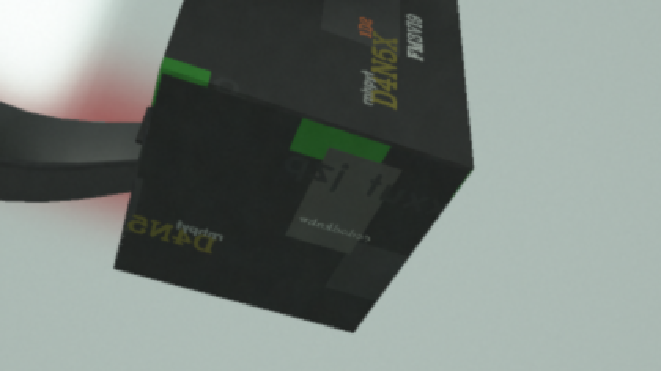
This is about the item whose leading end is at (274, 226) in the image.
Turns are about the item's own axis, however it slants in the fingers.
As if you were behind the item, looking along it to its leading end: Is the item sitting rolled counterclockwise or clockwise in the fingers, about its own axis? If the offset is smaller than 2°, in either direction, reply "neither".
counterclockwise
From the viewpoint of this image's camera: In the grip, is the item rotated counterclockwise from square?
no
